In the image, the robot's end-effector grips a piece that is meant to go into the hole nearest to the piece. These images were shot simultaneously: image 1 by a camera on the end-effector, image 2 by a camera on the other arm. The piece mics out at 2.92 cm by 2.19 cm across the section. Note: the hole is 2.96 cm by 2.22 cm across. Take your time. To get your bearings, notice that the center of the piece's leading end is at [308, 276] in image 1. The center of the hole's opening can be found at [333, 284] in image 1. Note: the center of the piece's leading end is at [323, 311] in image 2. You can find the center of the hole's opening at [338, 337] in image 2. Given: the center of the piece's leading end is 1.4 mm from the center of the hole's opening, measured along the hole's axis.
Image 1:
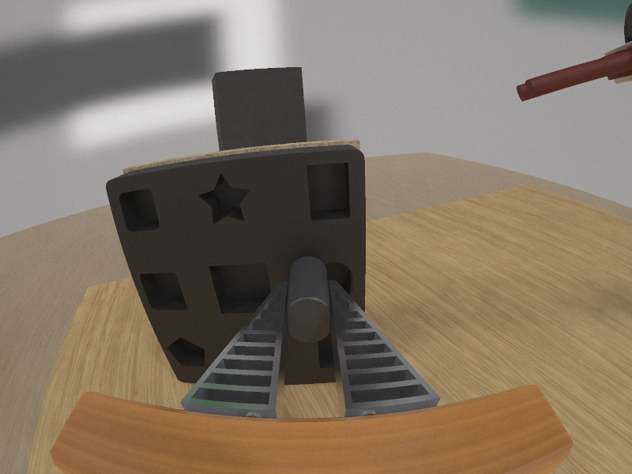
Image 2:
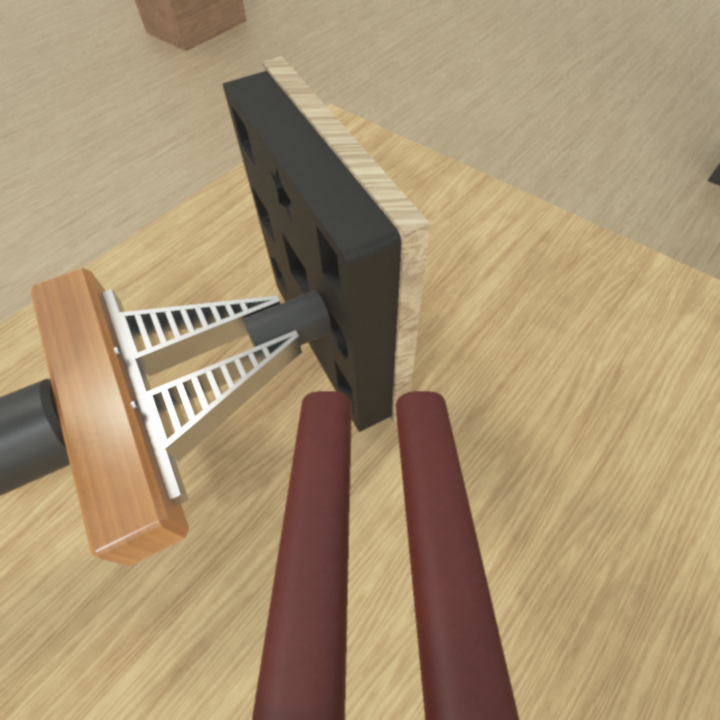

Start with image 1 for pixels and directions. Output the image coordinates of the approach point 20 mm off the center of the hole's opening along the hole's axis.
[336, 302]
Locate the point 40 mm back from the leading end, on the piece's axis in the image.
[308, 317]
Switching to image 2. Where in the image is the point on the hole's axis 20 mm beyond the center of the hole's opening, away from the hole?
[306, 351]
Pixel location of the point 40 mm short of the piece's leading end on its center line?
[258, 338]
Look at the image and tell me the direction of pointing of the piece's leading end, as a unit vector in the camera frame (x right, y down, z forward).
[0.89, -0.40, 0.23]
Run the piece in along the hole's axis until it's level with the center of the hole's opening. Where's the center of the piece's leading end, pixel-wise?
[325, 310]
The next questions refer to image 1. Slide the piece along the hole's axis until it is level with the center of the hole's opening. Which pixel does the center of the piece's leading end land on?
[308, 275]
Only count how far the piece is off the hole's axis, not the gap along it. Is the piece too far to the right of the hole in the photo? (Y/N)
N
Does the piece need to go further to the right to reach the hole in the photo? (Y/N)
Y
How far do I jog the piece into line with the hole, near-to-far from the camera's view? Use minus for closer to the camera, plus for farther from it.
+7.9 mm
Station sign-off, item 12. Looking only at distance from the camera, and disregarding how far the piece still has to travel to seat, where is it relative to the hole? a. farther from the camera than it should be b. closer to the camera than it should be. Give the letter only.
b
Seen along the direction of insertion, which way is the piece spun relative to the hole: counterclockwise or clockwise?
It's spun clockwise.
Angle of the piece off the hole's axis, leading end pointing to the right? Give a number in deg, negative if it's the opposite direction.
0
